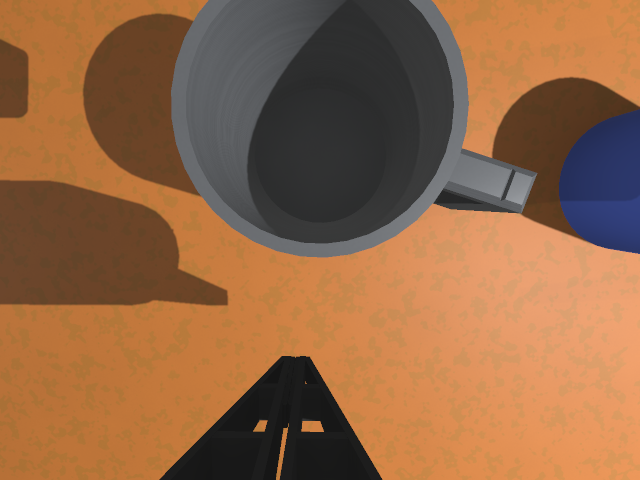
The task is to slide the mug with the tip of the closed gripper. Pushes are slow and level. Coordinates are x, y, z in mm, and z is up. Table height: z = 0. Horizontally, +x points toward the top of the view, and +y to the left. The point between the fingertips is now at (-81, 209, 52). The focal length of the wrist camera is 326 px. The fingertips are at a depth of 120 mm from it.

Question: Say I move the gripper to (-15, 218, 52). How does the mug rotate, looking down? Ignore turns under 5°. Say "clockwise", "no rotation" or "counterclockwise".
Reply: clockwise

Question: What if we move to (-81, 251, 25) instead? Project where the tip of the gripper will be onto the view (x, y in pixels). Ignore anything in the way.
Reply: (206, 335)

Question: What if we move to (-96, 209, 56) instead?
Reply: (295, 410)
